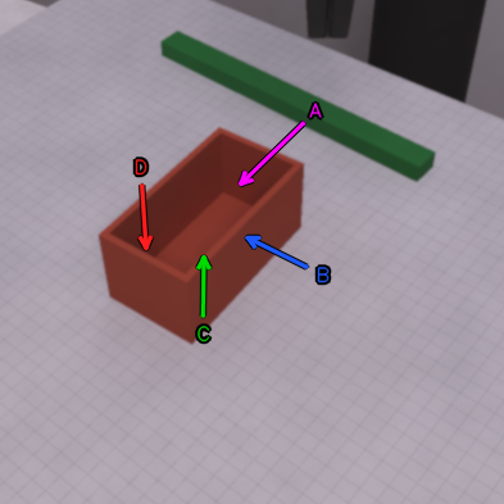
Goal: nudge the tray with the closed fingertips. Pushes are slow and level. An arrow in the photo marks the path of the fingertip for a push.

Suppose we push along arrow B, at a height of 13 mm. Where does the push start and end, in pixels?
From (306, 266) to (247, 237)

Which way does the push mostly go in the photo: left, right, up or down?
left

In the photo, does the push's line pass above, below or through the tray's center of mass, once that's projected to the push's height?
Above it

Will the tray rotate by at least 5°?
Yes
